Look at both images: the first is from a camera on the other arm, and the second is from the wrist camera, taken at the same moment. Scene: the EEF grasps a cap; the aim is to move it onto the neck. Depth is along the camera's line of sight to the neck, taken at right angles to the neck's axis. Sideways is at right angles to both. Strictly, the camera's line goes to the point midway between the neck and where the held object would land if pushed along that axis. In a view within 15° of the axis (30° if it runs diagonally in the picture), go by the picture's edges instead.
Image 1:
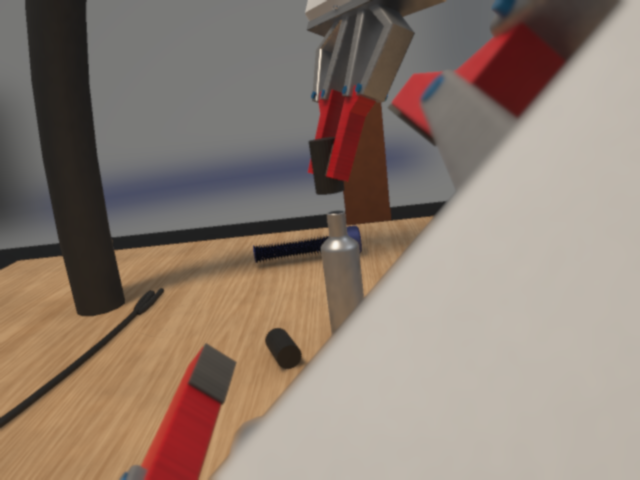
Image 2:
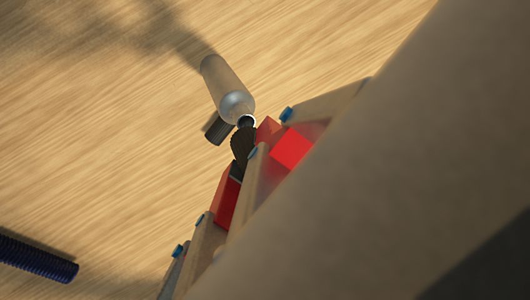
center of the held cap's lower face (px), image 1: (330, 191)
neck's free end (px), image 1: (335, 212)
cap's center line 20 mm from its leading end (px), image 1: (325, 157)
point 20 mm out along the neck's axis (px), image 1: (331, 178)
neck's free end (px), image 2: (246, 123)
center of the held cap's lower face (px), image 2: (246, 141)
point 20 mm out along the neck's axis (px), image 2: (257, 142)
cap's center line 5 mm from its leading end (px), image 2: (249, 146)
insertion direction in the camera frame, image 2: [-0.32, -0.52, 0.79]
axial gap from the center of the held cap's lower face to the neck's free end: 11.5 mm
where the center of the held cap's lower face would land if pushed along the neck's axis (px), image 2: (240, 130)
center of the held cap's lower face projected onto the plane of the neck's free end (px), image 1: (332, 211)
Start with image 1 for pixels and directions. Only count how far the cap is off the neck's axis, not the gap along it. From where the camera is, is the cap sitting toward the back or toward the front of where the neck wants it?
back
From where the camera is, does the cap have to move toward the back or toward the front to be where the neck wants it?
front
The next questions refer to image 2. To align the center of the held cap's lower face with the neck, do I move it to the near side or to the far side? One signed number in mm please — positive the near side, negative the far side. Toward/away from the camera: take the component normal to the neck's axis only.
2.1
